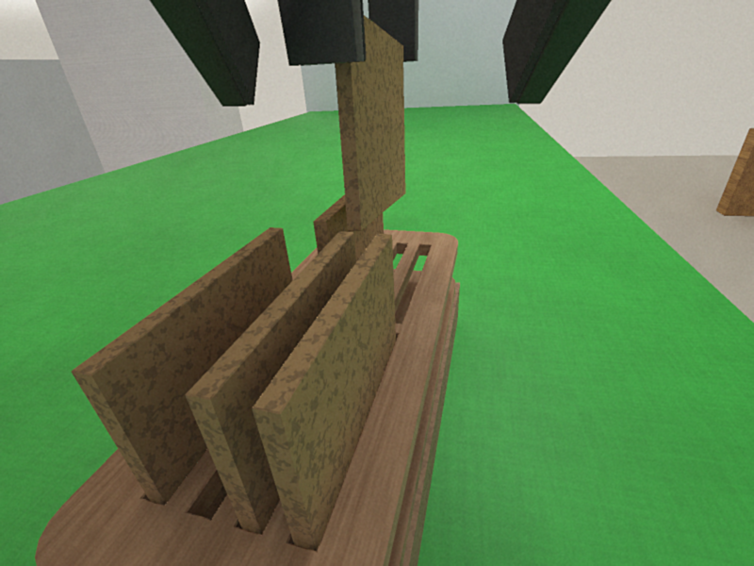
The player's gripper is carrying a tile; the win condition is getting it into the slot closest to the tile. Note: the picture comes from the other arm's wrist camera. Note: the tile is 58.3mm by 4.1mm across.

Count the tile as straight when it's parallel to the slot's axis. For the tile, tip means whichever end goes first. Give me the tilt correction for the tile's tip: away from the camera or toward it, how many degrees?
Away from the camera, 6.8°
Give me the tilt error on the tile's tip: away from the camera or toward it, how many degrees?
Toward the camera, 6.8°
